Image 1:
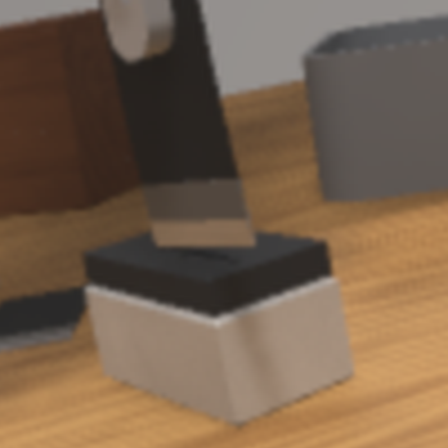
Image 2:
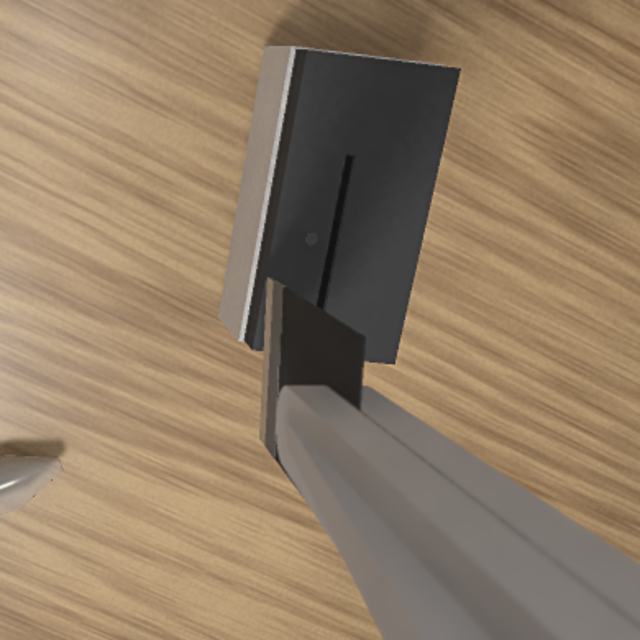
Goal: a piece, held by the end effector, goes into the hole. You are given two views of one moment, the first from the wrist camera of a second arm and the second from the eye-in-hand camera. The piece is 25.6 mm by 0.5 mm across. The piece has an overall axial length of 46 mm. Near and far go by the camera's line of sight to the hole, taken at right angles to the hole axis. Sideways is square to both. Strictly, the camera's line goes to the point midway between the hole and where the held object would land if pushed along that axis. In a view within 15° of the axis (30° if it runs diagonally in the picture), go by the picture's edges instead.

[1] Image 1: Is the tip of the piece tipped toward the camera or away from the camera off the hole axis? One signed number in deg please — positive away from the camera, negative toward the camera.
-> -2

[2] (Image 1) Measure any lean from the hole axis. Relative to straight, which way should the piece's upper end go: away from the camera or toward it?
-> Its upper end should go toward the camera.

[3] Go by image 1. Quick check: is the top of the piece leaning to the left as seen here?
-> Yes.

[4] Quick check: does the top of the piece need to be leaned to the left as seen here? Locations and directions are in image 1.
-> No.

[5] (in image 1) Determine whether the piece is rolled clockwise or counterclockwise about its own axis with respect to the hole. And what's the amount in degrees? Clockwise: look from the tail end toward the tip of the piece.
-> counterclockwise, 7 degrees

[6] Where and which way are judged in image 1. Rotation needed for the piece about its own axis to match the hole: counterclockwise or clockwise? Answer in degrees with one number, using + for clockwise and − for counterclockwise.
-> 7

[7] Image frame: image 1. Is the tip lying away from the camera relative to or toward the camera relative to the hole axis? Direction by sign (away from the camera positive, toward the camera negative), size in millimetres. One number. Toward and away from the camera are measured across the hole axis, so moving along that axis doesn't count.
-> -20.7

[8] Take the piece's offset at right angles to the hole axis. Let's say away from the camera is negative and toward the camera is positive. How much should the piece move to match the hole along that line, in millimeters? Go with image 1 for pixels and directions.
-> -20.7 mm

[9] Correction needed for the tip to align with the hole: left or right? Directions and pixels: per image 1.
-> left

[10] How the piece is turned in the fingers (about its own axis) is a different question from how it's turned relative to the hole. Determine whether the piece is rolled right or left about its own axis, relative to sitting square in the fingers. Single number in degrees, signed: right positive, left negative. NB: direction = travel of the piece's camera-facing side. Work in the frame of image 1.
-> 0
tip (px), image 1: [204, 245]
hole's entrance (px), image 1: [198, 253]
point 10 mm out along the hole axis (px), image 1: [188, 195]
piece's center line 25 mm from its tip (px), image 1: [165, 84]
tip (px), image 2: [264, 359]
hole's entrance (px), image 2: [333, 240]
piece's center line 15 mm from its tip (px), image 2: [288, 382]
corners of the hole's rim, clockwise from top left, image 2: [347, 155], [354, 156], [321, 322], [314, 321]
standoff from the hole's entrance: 5.5 mm
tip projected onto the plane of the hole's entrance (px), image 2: [256, 349]
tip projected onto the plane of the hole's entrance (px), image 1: [210, 280]
